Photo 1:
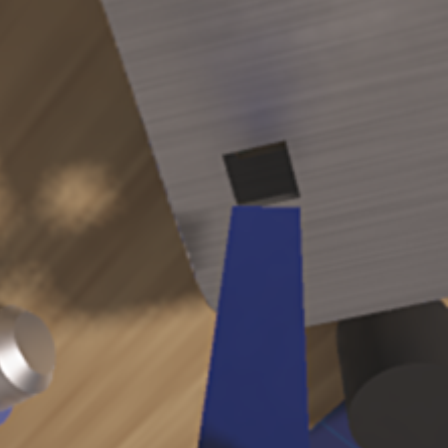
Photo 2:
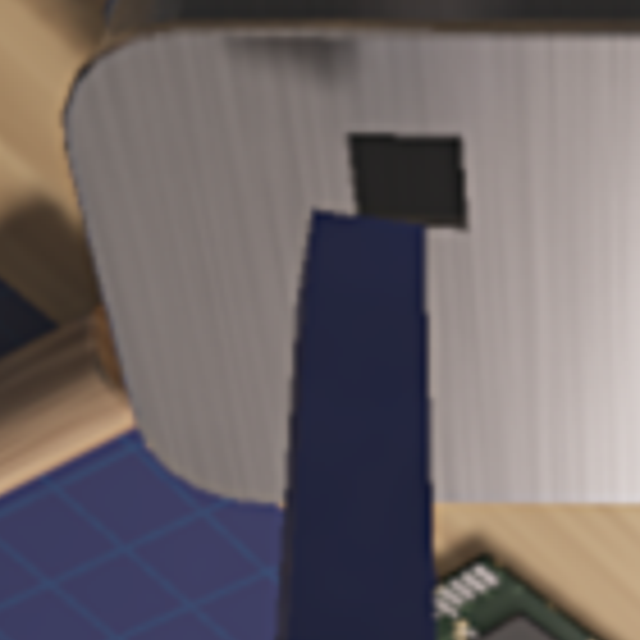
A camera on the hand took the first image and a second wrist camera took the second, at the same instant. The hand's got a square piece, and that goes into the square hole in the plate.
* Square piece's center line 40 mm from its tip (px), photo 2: [353, 624]
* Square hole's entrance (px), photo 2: [408, 182]
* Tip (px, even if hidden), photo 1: [265, 235]
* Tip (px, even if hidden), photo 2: [360, 259]
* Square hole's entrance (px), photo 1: [260, 176]
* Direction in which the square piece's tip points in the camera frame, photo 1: [0.05, -0.31, 0.95]
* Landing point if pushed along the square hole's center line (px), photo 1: [264, 193]
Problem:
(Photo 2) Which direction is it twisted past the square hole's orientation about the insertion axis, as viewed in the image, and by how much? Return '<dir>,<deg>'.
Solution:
clockwise,14.6
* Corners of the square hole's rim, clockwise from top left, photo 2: [344, 133], [462, 133], [469, 229], [356, 229]
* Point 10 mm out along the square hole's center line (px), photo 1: [261, 213]
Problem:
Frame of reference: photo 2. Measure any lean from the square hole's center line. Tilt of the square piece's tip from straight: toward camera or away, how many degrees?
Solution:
Away, 2.5°
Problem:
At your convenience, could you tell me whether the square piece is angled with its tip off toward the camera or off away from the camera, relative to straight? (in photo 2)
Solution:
Away
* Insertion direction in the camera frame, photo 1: [0.00, -0.40, 0.92]
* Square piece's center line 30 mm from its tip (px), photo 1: [258, 380]
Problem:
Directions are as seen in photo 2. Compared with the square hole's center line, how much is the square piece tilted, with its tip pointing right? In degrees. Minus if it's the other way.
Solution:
-5.1
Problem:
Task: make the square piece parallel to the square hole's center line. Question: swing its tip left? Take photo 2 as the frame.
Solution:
No
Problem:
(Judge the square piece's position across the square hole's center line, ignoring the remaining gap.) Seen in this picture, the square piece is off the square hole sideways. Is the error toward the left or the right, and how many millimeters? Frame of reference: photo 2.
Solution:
Toward the left, 2.8 mm
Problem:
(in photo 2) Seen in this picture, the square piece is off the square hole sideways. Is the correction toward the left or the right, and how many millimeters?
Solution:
Toward the right, 2.8 mm
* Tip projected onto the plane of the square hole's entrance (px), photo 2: [374, 180]
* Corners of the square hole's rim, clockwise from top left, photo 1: [219, 155], [285, 140], [301, 197], [236, 212]
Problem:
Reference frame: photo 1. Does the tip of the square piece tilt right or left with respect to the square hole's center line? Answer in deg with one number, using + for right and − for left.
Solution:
2.5
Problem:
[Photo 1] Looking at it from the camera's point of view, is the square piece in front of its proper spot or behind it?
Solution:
behind
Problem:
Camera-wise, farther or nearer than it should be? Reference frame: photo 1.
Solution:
Farther
